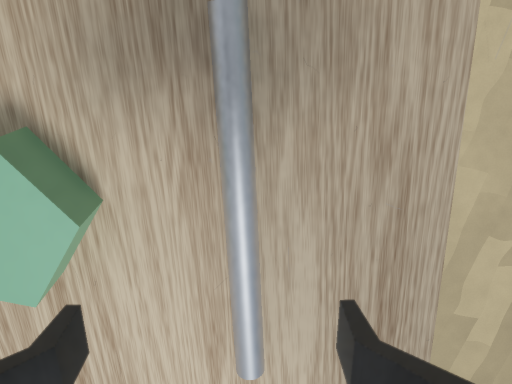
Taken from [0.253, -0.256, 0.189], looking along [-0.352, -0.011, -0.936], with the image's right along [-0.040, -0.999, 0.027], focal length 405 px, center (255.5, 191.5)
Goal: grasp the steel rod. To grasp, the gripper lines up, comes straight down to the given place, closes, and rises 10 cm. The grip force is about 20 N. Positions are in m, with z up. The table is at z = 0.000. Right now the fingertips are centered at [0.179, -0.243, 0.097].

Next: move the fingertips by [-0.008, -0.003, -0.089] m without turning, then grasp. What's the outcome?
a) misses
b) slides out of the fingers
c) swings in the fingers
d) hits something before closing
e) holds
e

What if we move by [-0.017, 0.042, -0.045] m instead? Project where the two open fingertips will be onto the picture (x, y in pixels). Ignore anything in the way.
[29, 294] and [207, 291]

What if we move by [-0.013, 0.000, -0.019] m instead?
[113, 323] and [324, 319]

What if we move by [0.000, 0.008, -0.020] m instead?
[82, 289] and [298, 285]

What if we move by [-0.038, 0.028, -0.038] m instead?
[67, 347] and [243, 343]

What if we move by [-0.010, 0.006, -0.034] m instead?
[108, 289] and [300, 286]

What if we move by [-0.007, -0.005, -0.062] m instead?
[153, 245] and [317, 243]
